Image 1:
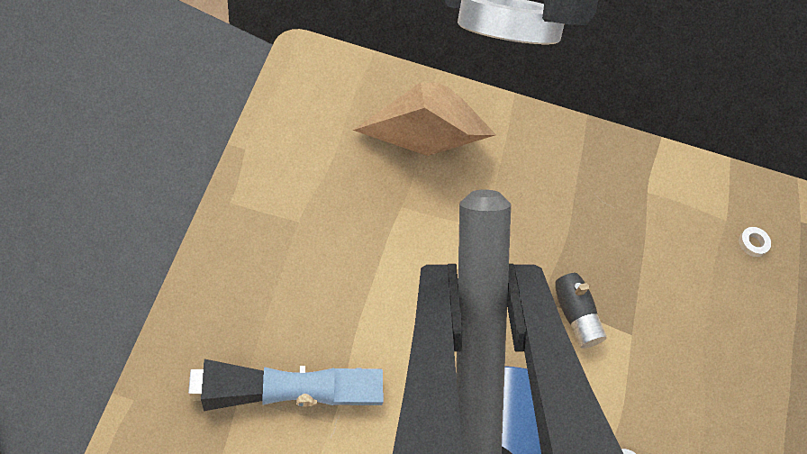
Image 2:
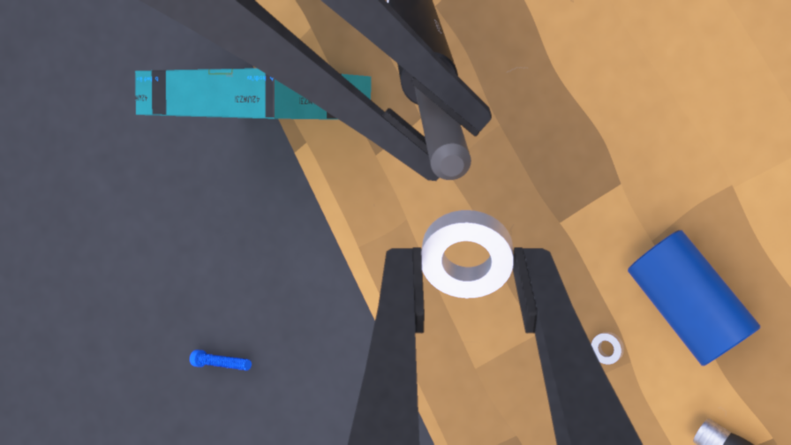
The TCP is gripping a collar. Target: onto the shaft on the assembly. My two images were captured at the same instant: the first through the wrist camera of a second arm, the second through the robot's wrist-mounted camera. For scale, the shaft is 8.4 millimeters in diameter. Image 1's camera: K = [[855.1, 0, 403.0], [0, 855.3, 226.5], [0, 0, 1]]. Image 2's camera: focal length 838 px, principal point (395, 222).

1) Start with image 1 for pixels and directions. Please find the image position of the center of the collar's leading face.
(508, 32)

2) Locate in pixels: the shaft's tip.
(485, 193)

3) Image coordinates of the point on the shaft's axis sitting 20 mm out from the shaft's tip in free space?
(489, 68)

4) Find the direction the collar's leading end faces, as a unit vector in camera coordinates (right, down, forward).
[-0.15, 0.91, 0.38]

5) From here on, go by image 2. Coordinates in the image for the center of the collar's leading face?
(467, 247)

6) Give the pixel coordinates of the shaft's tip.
(451, 165)

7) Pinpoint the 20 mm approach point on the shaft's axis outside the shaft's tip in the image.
(464, 213)

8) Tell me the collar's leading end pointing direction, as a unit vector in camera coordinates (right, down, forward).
[0.11, -0.55, 0.83]

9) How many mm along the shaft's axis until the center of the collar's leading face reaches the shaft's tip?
25.3 mm

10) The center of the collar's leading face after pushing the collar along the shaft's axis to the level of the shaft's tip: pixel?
(451, 183)

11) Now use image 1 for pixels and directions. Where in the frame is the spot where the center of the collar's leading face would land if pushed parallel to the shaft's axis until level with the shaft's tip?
(502, 189)

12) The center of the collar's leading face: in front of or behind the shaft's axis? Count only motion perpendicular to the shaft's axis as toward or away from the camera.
behind

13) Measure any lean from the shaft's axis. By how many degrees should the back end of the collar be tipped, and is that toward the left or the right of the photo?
9°, toward the left.

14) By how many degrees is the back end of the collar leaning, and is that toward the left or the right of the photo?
9°, toward the right.

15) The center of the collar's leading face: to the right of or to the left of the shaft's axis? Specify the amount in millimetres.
right, 2.8 mm

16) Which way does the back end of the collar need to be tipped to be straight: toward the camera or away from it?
The back end needs to be tipped away from the camera.

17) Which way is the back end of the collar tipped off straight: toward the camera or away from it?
The back end is tipped toward the camera.

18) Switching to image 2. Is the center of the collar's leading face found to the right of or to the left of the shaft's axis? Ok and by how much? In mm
left, 1.0 mm

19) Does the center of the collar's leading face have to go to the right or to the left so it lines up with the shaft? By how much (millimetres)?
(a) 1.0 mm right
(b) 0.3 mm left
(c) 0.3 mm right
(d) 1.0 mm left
a
